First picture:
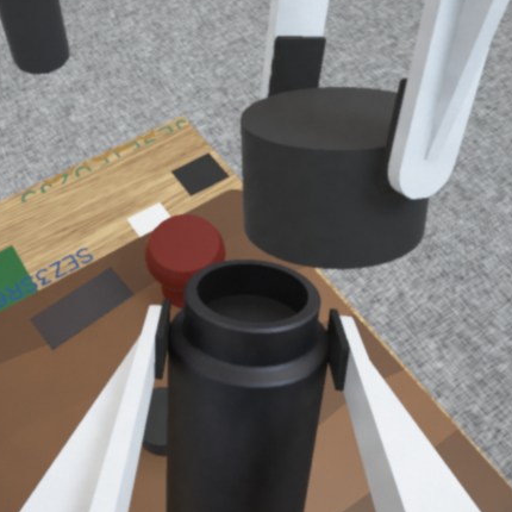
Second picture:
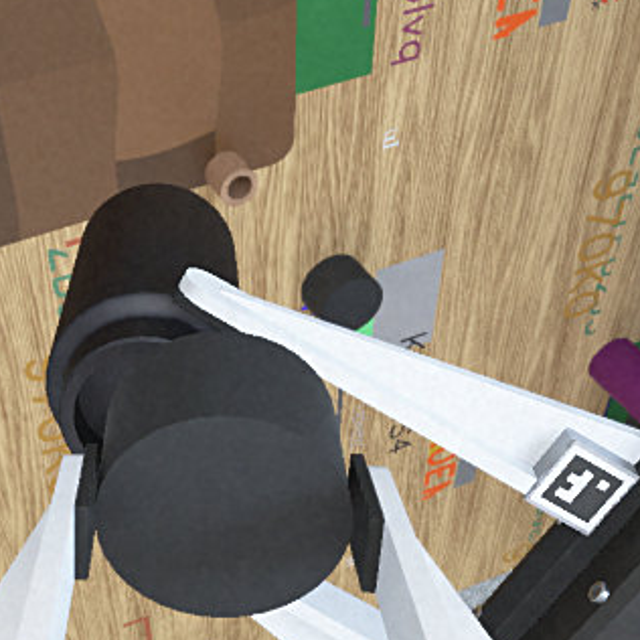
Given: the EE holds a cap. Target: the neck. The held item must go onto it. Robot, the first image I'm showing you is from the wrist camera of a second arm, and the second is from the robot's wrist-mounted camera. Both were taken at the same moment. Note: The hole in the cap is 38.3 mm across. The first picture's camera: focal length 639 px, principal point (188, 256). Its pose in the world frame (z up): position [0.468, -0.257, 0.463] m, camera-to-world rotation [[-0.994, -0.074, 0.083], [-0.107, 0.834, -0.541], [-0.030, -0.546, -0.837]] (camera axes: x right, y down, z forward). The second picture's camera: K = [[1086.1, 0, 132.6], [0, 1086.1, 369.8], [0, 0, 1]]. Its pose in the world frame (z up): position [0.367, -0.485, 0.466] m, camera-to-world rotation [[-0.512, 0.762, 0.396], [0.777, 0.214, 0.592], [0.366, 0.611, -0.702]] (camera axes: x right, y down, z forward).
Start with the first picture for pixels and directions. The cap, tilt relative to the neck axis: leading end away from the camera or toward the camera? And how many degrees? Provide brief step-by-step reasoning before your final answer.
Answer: Leading end at (331, 223)
20 mm back along its center line: (335, 145)
If it were straight, that would be at (343, 143)
The difference has a component of 1.4 px toward the camera
At about 1.4 px/mm, that's 1.4 / 1.4 = 1.0 mm
Its rear end leans asin(1.0 / 20) = 3° that way, so its leading end points away from the camera
So: Away, 3°
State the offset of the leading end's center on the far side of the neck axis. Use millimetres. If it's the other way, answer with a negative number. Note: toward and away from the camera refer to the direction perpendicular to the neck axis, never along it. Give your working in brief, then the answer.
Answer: The first picture: leading end at (331, 223), neck at (252, 290)
The second picture: leading end at (220, 429), neck at (144, 417)
Let g be the gap along the axis, d the offset away from the first picture's camera, and s the offset to the right in the first picture
s ≈ 17.9 mm
In the first picture it looks 17.8 mm out along the axis: 0.85 g + 0.52 d - 0.03 s = 17.8
In the second picture it looks 14.2 mm across the axis (right is positive): -0.85 d + 0.53 s = 14.2
Solving: g = 25.0 mm, d = -5.5 mm
So: -5.5
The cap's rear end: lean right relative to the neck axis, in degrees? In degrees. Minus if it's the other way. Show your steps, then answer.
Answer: Leading end at (331, 223)
20 mm back along its center line: (335, 145)
If it were straight, that would be at (343, 143)
The difference has a component of 7.7 px left
At about 4.53 px/mm, that's 7.7 / 4.53 = 1.7 mm
Its rear end leans asin(1.7 / 20) = 5° that way, so its leading end points right
So: -5
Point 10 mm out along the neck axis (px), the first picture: (255, 258)
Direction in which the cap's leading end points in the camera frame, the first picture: [0.07, 0.86, 0.51]
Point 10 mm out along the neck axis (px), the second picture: (143, 441)
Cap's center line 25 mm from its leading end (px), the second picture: (222, 515)
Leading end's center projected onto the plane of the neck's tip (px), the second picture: (217, 370)
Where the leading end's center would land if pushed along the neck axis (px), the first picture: (318, 310)
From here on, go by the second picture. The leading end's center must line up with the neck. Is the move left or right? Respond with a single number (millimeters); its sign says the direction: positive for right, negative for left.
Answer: -15.0
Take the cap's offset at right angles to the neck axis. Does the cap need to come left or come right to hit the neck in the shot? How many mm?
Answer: Left, 15.0 mm
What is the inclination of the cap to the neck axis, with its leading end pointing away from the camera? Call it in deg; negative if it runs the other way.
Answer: -6
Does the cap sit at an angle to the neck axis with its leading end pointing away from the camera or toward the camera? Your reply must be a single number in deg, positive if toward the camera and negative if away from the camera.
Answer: 6
